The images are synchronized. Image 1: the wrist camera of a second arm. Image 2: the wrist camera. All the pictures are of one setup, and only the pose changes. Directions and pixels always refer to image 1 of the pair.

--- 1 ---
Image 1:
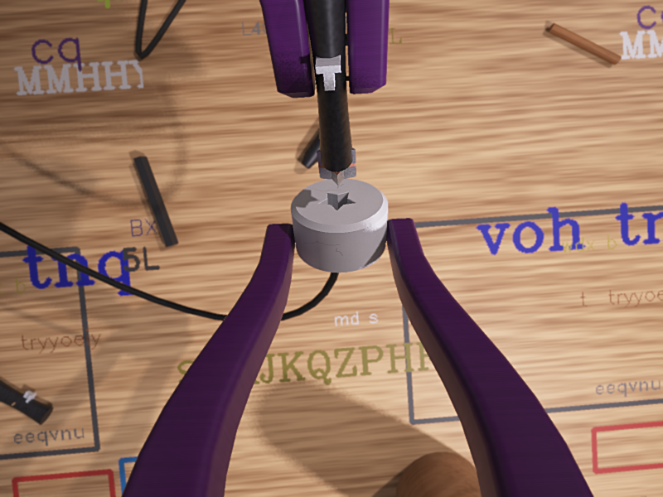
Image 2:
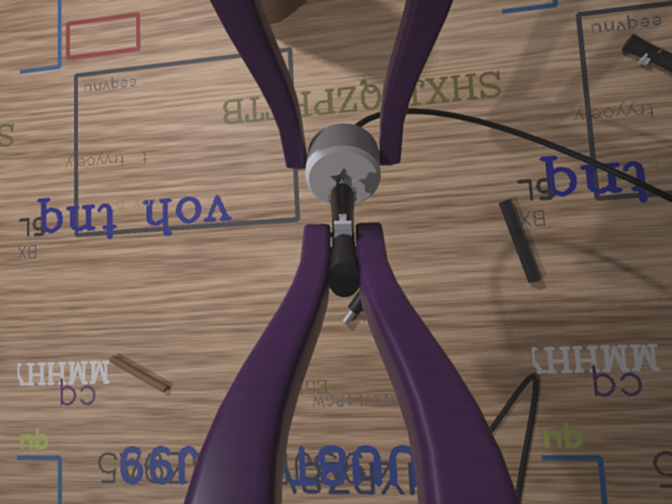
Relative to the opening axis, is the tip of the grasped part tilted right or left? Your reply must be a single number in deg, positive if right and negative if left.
2

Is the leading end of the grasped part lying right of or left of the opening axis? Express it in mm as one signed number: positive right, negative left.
1

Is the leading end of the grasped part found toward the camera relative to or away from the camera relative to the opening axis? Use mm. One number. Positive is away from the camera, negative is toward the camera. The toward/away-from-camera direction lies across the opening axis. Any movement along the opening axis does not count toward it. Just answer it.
-3

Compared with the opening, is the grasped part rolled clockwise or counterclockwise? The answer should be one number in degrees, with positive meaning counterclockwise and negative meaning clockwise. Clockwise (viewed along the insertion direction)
1
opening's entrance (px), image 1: (337, 199)
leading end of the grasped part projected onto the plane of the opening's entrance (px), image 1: (339, 206)

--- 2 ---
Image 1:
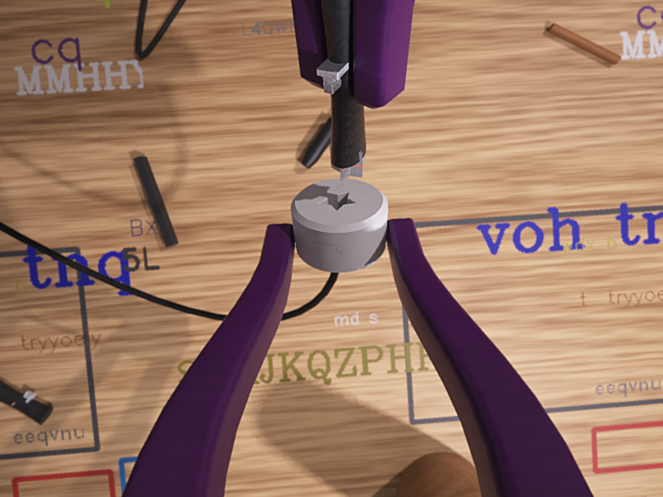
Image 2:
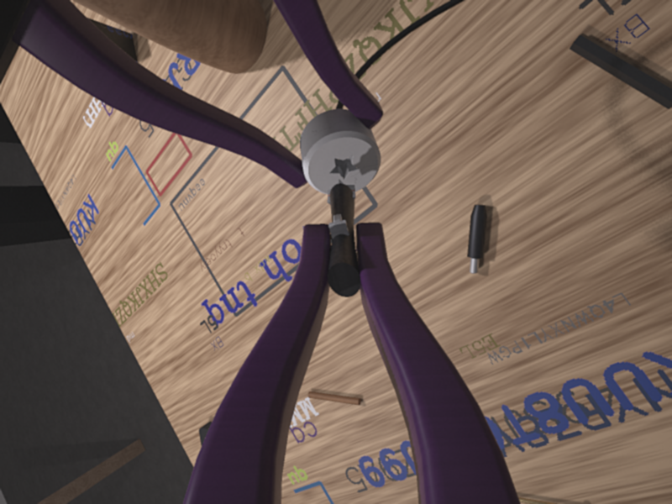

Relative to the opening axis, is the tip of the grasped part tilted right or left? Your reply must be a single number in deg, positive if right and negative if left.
0

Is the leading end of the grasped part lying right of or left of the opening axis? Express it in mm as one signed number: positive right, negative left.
4

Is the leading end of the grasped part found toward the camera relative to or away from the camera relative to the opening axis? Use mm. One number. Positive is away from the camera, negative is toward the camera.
1

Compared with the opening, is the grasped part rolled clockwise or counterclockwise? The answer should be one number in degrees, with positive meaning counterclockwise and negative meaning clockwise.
-27
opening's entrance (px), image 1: (337, 199)
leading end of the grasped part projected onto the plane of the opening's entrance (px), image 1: (349, 197)

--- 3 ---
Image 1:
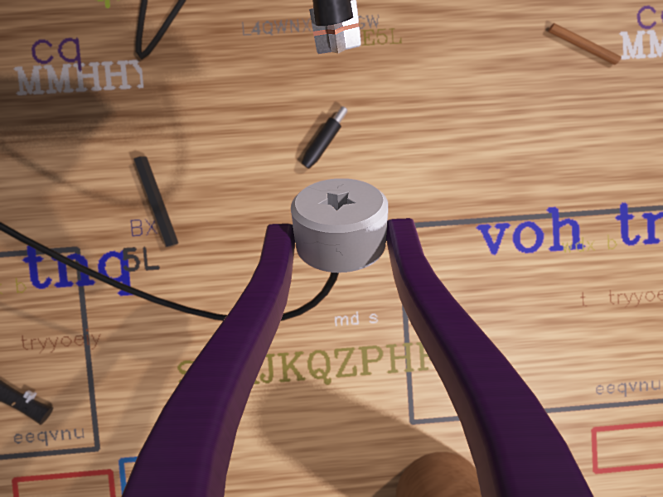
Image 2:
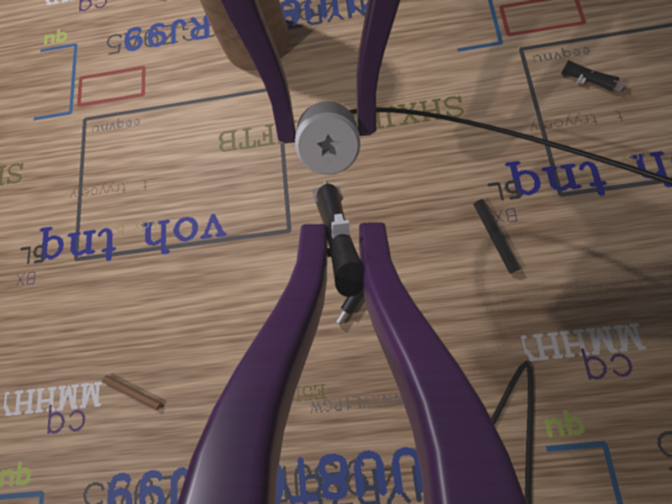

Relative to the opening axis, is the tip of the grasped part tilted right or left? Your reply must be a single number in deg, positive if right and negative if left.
7

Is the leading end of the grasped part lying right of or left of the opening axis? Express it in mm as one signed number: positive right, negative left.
2

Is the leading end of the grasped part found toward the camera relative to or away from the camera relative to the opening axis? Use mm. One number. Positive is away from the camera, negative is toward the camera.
-1

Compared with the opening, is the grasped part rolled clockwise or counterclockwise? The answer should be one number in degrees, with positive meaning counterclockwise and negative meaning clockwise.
0
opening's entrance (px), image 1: (337, 199)
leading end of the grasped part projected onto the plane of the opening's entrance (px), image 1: (343, 201)

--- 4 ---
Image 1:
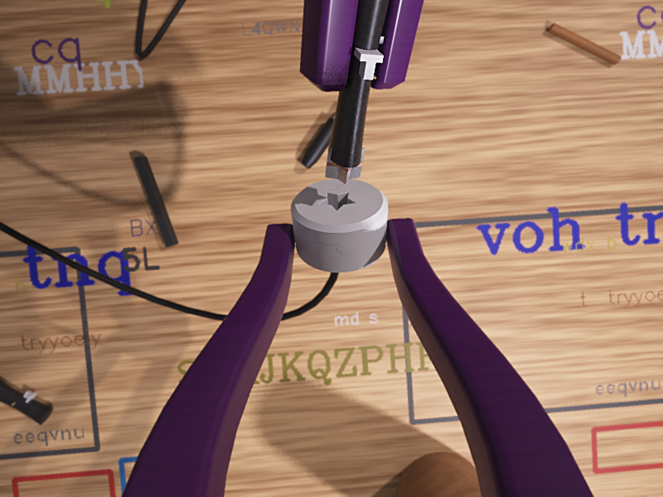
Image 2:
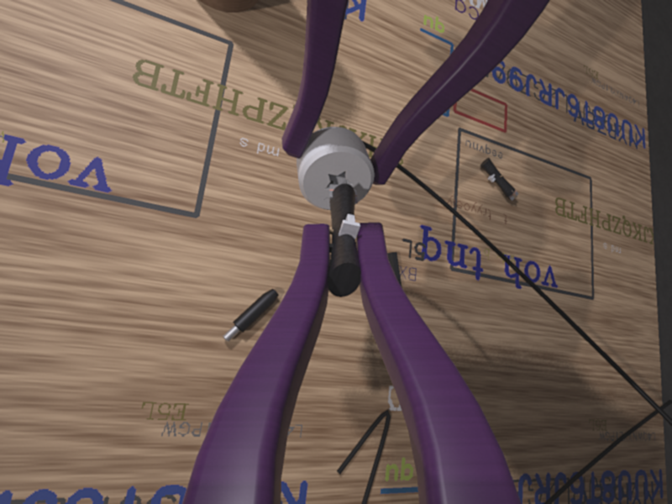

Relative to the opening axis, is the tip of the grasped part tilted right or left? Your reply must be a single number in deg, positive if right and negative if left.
-10

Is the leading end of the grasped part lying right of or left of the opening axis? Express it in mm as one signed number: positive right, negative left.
1

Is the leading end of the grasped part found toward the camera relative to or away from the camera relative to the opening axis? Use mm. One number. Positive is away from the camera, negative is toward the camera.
-3

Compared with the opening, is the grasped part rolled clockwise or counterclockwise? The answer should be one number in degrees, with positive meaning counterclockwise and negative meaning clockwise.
14
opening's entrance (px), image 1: (337, 199)
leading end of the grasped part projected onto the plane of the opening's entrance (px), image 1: (342, 204)

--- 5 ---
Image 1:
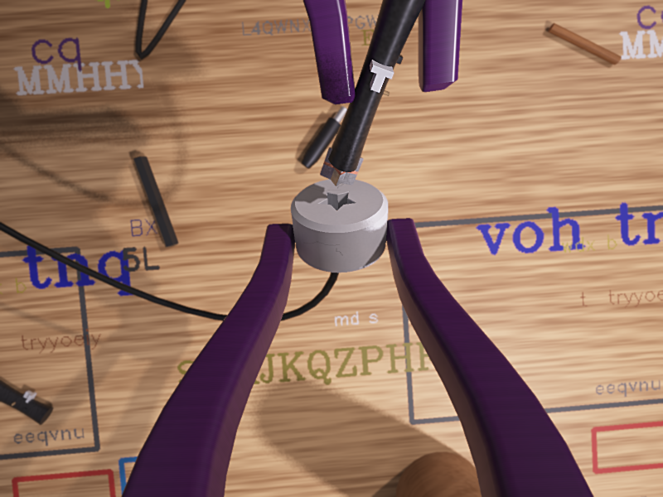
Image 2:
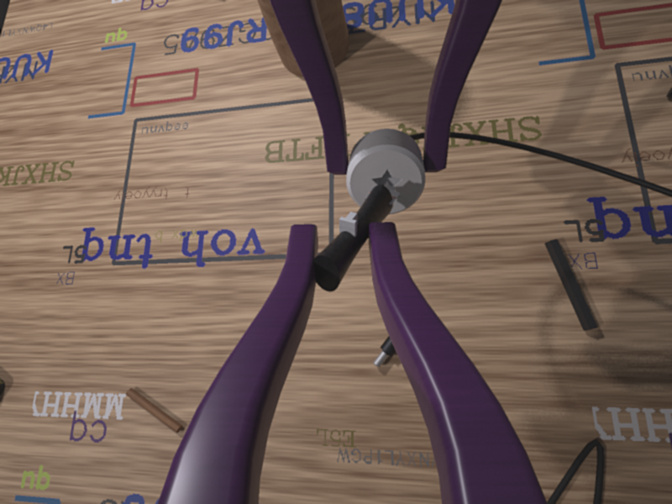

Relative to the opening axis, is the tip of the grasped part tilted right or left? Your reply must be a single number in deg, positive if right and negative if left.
-21

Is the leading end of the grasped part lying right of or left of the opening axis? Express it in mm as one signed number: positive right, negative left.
0

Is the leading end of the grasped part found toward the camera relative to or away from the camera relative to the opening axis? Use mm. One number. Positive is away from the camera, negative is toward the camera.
0

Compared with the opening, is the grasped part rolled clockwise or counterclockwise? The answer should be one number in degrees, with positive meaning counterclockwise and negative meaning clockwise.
0
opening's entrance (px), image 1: (337, 199)
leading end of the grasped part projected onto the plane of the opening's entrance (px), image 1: (337, 199)

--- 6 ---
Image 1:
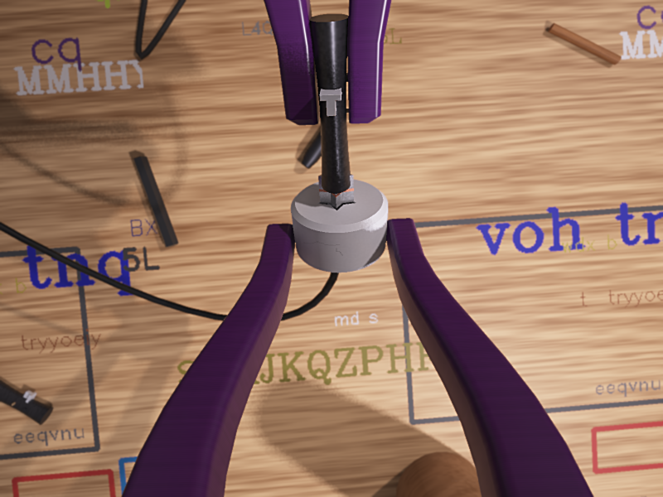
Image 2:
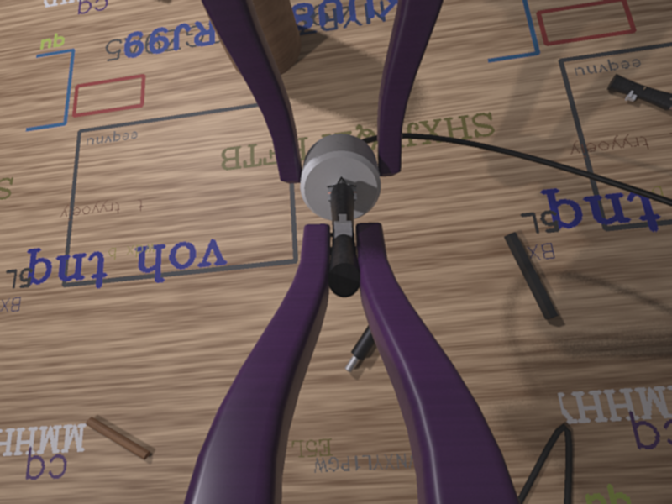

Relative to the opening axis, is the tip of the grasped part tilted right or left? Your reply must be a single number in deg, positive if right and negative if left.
0

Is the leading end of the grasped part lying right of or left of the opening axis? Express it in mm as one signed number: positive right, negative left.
0

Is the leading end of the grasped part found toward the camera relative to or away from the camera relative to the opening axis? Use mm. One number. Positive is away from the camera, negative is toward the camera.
0

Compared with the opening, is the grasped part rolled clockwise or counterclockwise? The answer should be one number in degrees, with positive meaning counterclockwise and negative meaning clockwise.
0
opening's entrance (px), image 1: (337, 199)
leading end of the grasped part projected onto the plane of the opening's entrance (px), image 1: (337, 199)
